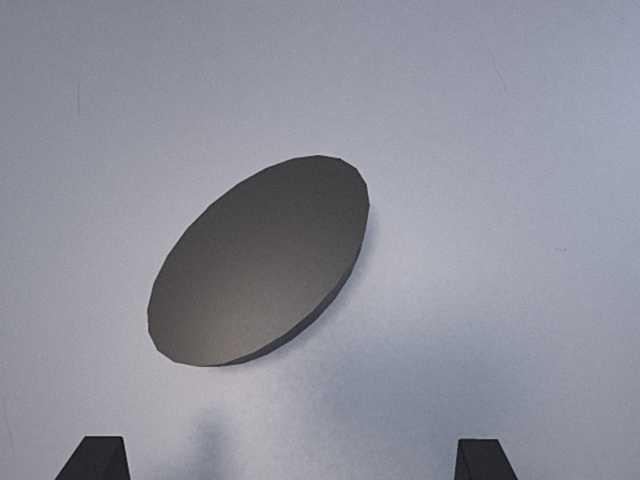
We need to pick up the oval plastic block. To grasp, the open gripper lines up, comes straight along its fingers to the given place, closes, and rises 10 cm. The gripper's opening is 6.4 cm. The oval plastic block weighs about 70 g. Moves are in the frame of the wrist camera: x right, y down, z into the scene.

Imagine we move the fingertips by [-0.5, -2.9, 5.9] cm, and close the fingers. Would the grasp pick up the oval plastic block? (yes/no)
no

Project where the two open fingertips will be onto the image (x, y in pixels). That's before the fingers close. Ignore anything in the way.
[177, 287] and [389, 288]

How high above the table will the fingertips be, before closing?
1.8 cm
